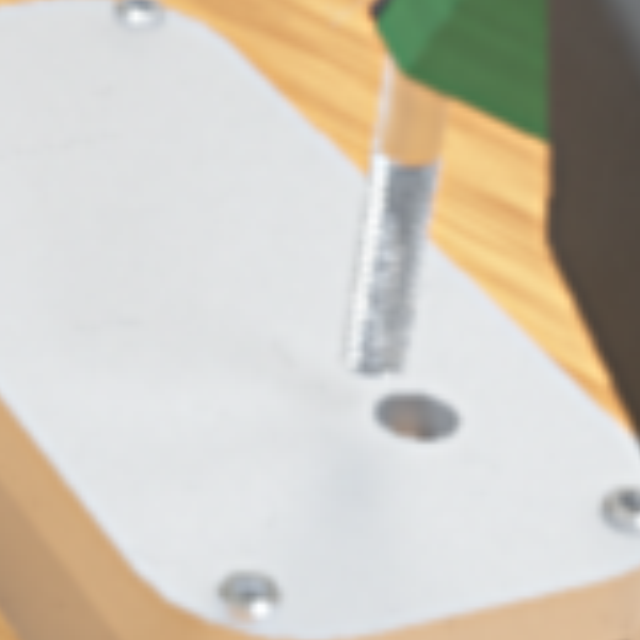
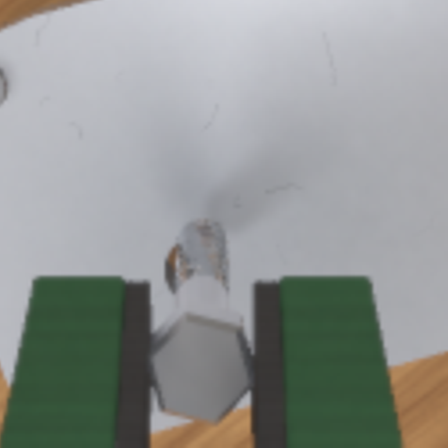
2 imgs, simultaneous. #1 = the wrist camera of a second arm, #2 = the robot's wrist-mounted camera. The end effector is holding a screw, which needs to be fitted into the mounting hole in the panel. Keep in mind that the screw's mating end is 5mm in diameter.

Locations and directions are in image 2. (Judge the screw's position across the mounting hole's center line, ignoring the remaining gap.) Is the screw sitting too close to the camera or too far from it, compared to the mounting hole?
Too close
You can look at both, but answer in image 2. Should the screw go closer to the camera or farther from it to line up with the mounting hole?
Farther
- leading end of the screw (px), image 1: [372, 365]
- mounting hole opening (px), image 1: [416, 416]
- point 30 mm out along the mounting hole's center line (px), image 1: [477, 60]
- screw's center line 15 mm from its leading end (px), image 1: [401, 186]
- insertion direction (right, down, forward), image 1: [-0.05, 0.85, 0.52]
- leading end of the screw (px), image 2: [202, 243]
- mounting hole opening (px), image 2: [197, 270]
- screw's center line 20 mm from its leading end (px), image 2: [201, 311]
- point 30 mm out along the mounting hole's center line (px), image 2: [183, 377]
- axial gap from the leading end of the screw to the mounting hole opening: 4.3 mm
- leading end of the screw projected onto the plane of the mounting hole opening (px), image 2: [203, 231]
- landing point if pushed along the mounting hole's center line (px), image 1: [364, 413]
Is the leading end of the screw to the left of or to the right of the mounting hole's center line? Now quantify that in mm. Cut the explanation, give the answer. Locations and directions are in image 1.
3.8 mm left
